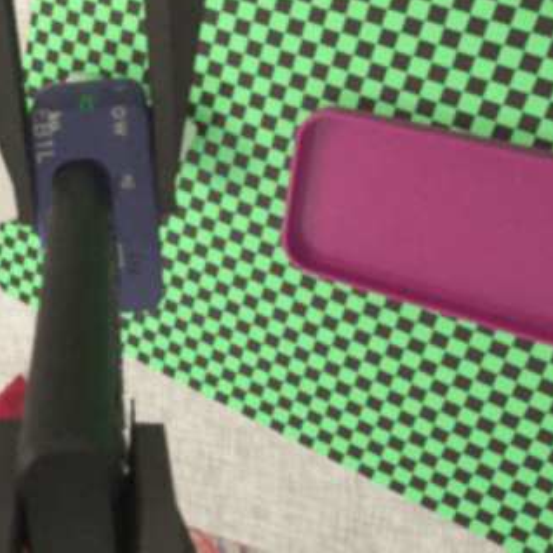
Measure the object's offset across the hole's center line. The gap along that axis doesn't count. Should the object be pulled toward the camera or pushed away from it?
pushed
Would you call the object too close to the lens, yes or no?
Yes
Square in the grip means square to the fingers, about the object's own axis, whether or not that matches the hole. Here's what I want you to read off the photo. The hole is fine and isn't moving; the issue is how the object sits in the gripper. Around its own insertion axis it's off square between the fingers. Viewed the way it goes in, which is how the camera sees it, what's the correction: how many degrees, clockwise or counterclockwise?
7.4 degrees clockwise
